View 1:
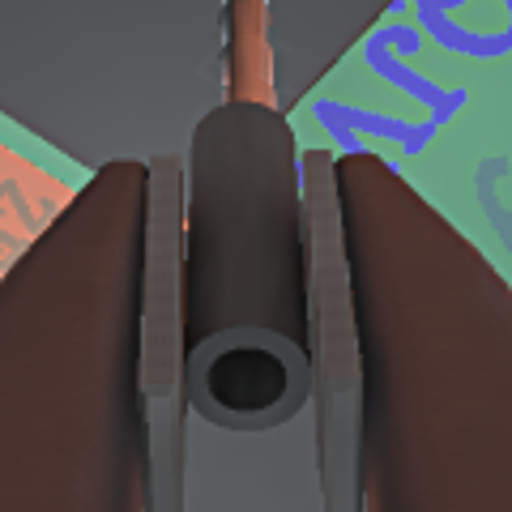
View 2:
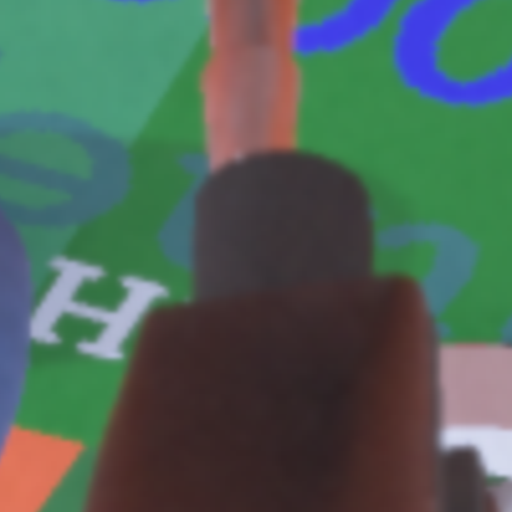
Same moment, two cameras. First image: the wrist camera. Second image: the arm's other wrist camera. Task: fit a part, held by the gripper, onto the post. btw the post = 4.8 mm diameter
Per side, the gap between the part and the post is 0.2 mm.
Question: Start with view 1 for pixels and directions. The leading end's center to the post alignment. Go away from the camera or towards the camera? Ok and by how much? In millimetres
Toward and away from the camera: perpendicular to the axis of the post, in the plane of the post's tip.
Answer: away, 1.8 mm

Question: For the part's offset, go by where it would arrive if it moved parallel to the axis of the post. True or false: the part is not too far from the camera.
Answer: True

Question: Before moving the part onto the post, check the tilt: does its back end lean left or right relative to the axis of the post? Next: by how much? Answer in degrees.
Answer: left, 1°

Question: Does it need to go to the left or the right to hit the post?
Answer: right

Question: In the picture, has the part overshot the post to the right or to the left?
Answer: It has overshot to the left.
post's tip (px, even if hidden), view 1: [252, 145]
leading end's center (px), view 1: [243, 143]
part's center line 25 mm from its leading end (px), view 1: [247, 372]
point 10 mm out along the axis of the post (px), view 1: [256, 225]
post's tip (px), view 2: [250, 180]
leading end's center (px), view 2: [282, 203]
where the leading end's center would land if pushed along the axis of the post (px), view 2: [283, 166]
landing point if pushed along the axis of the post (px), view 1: [242, 127]
